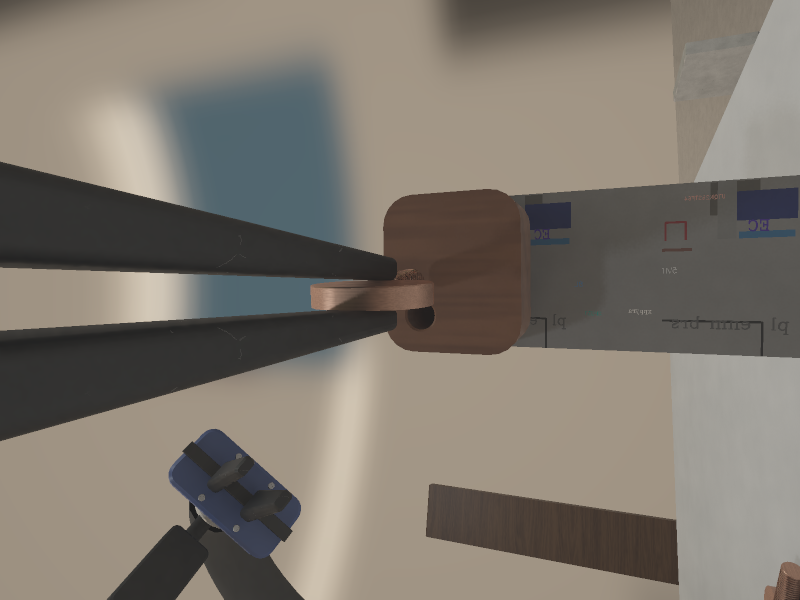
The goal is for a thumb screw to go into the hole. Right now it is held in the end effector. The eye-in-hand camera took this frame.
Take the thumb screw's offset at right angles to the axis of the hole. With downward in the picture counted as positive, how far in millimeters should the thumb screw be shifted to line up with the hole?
+12.3 mm

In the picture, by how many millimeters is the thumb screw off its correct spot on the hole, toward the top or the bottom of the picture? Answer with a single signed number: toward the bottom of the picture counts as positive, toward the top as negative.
-12.3 mm

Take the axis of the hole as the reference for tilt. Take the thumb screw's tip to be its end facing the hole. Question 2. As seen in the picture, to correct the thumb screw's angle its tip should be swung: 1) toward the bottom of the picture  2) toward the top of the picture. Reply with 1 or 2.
1

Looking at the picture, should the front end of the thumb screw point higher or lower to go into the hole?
lower

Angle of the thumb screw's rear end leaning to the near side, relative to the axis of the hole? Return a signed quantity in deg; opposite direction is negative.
4

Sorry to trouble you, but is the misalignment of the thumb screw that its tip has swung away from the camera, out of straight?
Yes

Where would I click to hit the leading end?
(411, 282)

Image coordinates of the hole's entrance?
(420, 315)

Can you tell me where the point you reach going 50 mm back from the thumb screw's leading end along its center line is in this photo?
(359, 297)

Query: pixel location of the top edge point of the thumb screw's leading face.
(408, 269)

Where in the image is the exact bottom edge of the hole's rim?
(423, 329)

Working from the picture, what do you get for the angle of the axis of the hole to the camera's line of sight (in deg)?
20°

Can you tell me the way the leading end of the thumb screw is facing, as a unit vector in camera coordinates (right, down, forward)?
[0.30, -0.09, 0.95]

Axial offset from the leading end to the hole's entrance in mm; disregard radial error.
8.5 mm

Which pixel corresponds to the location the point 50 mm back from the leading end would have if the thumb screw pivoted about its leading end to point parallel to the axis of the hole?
(346, 288)

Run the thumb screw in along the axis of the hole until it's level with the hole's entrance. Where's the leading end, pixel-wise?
(419, 281)
